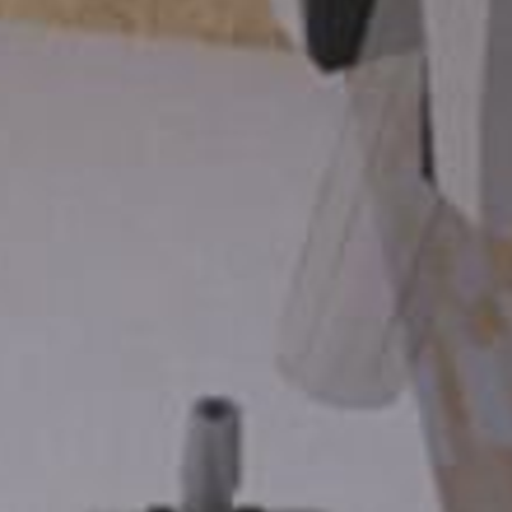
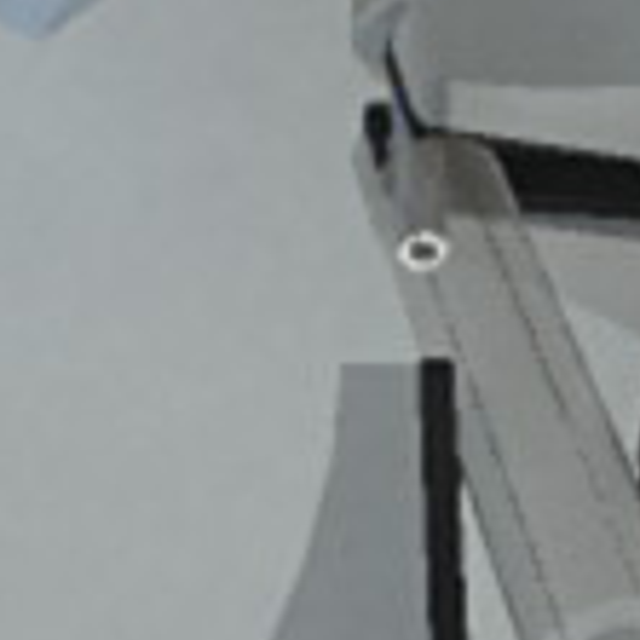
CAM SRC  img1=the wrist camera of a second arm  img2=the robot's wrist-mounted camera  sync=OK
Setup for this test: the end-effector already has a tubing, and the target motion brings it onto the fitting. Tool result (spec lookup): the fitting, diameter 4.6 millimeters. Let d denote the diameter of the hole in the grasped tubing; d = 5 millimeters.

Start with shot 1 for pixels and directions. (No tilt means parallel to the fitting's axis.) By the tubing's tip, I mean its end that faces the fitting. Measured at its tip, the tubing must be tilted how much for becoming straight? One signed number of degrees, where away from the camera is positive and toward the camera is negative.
-9°
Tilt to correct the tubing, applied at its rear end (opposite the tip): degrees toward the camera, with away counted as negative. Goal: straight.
-9°
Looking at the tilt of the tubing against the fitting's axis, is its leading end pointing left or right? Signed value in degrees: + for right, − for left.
-7
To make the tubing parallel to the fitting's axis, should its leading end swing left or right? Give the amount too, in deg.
7 degrees right
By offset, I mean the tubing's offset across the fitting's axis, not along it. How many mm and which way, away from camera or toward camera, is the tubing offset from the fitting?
4 mm away from the camera.
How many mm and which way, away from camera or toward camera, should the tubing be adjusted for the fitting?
4 mm toward the camera.
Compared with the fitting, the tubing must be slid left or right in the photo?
Left
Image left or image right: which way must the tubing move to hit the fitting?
Image left
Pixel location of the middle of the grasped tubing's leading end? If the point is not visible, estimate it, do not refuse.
(341, 360)
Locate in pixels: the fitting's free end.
(216, 410)
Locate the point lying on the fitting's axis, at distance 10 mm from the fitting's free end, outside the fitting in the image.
(227, 291)
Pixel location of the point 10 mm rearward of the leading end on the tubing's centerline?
(379, 254)
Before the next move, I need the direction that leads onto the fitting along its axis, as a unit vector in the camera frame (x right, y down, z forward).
[0.00, 0.76, 0.65]
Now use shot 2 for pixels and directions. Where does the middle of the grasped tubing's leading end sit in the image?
(434, 188)
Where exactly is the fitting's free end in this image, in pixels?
(423, 251)
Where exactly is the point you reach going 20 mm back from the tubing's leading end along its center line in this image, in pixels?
(506, 372)
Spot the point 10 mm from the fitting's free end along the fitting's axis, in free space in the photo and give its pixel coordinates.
(427, 343)
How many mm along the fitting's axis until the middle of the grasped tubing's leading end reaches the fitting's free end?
3 mm
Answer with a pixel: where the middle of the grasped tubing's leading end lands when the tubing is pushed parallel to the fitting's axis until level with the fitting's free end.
(432, 162)
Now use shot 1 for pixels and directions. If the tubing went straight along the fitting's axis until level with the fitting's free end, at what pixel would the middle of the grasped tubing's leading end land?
(335, 393)
